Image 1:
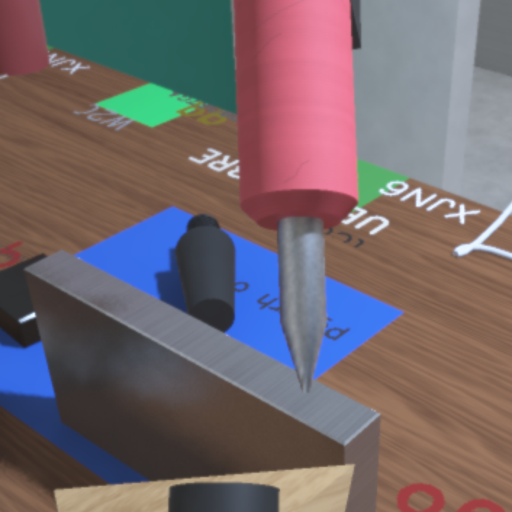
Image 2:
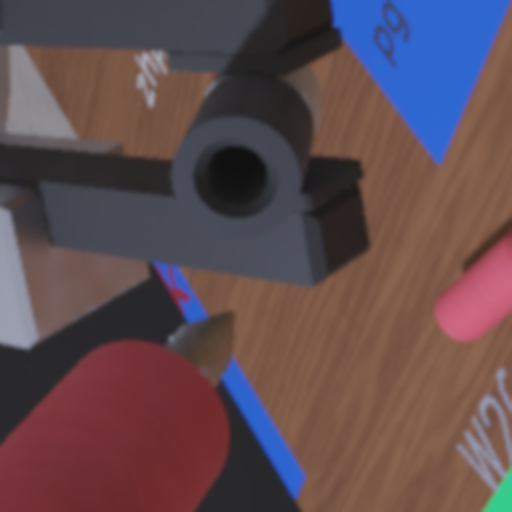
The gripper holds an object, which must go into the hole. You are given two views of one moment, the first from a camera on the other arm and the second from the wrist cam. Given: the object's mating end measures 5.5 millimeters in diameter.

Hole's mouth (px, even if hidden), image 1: [224, 488]
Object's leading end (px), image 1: [306, 392]
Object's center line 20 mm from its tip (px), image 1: [299, 222]
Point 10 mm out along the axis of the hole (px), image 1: [227, 402]
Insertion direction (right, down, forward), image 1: [0.00, 0.97, -0.26]
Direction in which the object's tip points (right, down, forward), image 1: [0.04, 1.00, -0.09]
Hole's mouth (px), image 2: [235, 178]
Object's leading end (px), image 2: [231, 314]
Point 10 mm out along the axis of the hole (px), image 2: [220, 216]
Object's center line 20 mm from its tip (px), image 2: [153, 411]
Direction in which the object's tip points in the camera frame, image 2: [0.37, -0.29, 0.88]
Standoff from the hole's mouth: 11.0 mm
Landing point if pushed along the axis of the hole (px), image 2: [246, 266]
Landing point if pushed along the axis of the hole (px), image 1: [305, 488]
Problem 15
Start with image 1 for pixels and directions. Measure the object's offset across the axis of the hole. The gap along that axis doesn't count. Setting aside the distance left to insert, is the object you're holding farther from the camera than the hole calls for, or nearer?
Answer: Nearer
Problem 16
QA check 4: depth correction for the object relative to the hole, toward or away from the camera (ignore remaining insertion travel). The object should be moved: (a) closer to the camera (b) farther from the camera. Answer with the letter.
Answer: b
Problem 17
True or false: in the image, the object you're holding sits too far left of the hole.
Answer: False
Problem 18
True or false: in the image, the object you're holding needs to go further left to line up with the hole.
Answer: True
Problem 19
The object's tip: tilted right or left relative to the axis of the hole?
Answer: Right
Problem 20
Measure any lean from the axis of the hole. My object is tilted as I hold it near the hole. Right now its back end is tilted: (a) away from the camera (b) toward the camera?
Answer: b
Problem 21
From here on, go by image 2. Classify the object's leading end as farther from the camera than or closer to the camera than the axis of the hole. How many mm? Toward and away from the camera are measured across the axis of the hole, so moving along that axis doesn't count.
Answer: 8.3 mm farther
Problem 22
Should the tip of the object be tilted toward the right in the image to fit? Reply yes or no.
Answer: no
